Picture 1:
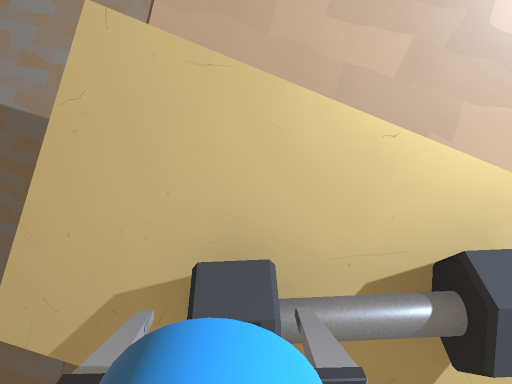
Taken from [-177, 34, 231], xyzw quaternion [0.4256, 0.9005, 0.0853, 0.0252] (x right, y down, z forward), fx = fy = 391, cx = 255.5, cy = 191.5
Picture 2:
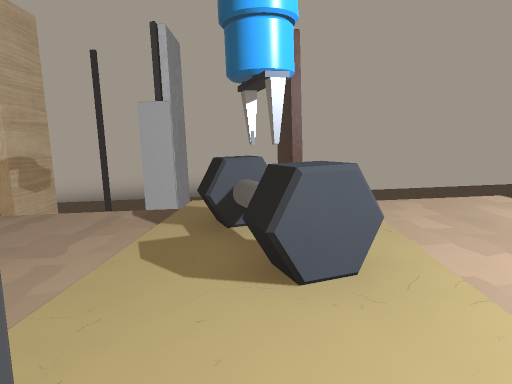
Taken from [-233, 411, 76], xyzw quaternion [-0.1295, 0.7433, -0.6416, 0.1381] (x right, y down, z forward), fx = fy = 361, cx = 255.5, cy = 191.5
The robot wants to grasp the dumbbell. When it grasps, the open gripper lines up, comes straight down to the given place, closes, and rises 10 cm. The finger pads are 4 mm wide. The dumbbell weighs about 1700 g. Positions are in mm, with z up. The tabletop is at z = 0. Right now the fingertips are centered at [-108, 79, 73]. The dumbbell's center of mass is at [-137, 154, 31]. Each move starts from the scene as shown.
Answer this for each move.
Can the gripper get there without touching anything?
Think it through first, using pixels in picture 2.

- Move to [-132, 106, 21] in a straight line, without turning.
Path of the gripper's tip: [262, 144] to [278, 203]
Height above the table: 73 mm to 21 mm
After 31 mm, a finger hits the dumbbell at [257, 169].
Answer: No.

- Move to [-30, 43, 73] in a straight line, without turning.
Path of the gripper's tip: [262, 144] to [209, 146]
Height above the table: 73 mm to 73 mm
Nothing is in the way.
Answer: Yes.
